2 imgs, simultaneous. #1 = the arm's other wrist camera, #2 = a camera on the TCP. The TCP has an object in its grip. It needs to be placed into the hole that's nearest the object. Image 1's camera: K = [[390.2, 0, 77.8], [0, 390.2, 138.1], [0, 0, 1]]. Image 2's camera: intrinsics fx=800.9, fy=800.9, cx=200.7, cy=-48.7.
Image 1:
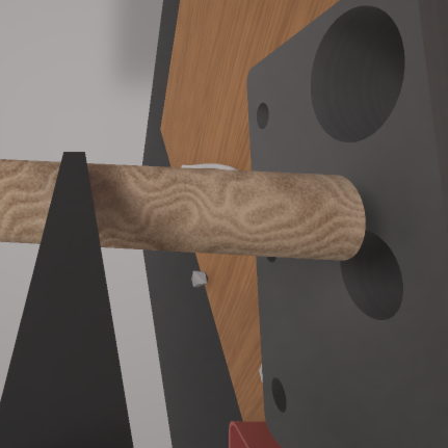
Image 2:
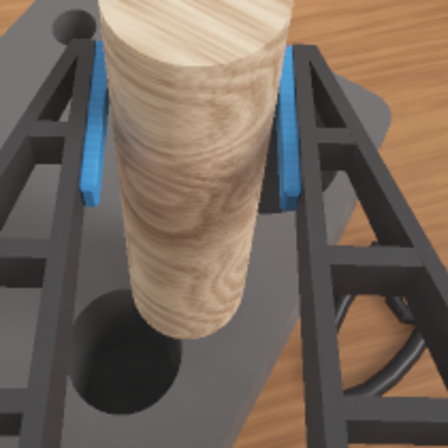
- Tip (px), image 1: (336, 216)
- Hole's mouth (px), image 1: (368, 273)
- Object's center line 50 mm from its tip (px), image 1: (161, 207)
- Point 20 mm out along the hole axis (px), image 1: (300, 272)
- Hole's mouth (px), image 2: (124, 349)
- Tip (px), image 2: (187, 279)
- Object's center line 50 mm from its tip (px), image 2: (190, 168)
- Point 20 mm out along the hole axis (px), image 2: (118, 322)
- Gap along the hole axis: 11.6 mm
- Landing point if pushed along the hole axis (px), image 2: (187, 295)
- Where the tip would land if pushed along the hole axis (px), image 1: (376, 217)
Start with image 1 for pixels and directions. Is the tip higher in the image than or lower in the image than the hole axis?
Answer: Higher
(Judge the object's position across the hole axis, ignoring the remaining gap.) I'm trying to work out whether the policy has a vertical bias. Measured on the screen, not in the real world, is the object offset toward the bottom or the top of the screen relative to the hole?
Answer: Top
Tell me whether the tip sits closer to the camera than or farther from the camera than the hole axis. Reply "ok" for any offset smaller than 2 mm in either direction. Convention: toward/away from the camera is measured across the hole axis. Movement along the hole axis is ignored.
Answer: Closer
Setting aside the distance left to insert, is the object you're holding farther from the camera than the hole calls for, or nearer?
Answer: Nearer
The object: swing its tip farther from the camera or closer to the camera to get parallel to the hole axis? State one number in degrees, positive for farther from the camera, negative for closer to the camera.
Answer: +1
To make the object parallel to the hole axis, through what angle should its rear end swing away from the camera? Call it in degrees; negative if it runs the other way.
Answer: -1
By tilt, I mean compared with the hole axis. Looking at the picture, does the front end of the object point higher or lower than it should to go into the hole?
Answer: lower
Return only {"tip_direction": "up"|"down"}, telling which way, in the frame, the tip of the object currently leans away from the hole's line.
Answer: {"tip_direction": "down"}
